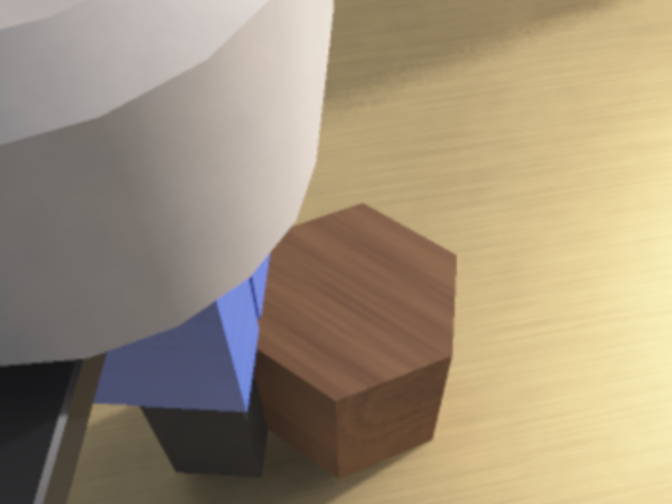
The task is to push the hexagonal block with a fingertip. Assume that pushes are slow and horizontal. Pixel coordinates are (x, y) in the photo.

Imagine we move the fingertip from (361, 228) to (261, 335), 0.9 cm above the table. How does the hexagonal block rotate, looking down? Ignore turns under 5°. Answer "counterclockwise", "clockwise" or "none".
counterclockwise
